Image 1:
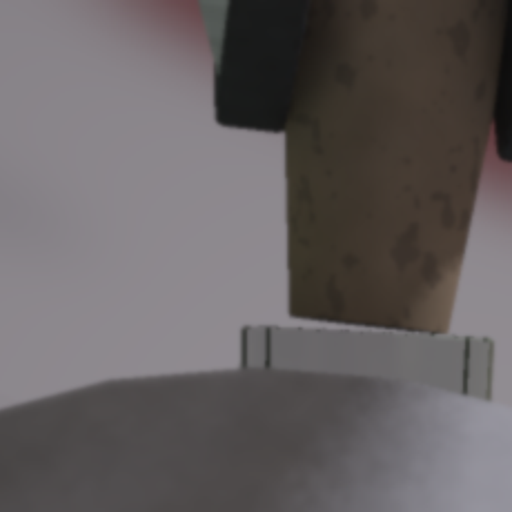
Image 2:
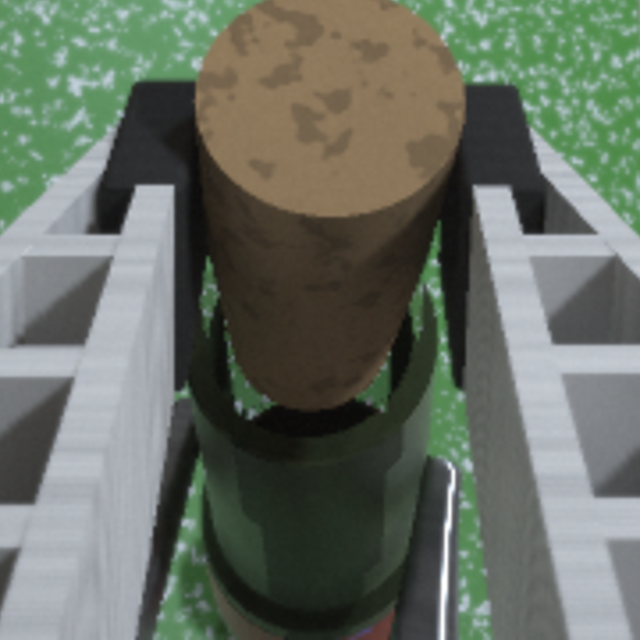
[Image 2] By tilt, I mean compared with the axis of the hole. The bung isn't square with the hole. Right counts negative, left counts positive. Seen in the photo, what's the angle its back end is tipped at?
-3°

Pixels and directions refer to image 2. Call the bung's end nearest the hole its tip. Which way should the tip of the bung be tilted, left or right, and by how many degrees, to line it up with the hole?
Right, 3 degrees

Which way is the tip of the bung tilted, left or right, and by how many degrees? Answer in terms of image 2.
Left, 3 degrees
